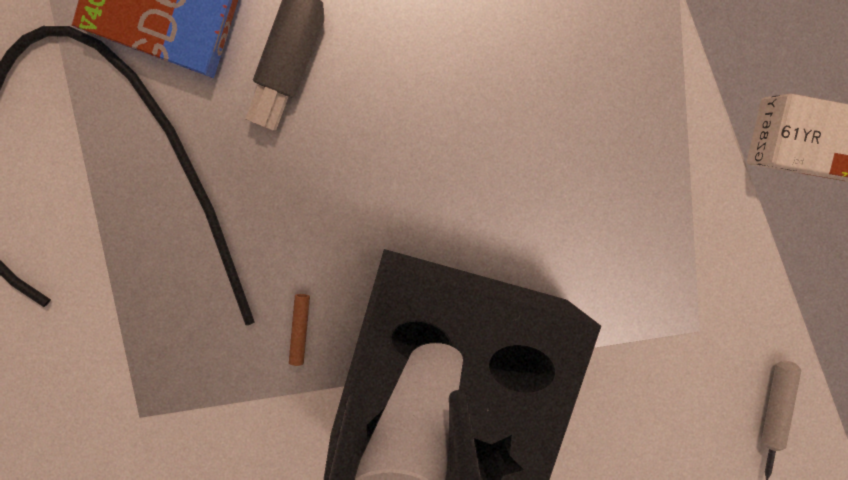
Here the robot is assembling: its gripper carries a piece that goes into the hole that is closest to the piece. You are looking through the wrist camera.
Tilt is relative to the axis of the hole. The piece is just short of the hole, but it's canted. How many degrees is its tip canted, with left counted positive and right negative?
-9.3°

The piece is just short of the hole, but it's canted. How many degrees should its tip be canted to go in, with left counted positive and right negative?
+9.3°

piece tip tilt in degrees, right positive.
9.3

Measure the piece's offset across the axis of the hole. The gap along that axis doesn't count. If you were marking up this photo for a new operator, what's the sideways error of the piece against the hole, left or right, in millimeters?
Right, 3.8 mm

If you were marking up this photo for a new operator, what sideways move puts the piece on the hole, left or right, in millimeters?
Left, 3.8 mm

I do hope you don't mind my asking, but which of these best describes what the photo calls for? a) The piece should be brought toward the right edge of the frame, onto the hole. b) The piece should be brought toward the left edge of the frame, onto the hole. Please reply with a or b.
b

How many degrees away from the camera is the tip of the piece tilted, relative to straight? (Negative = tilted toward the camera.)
6.6°

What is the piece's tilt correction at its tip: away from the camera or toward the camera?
The tip needs 6.6° toward the camera.

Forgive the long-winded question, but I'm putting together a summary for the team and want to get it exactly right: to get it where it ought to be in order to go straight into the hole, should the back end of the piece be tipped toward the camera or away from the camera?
Away

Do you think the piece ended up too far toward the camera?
No

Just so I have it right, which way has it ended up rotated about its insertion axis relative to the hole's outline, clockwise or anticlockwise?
Anticlockwise

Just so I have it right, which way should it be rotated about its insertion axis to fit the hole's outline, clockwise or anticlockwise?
Clockwise
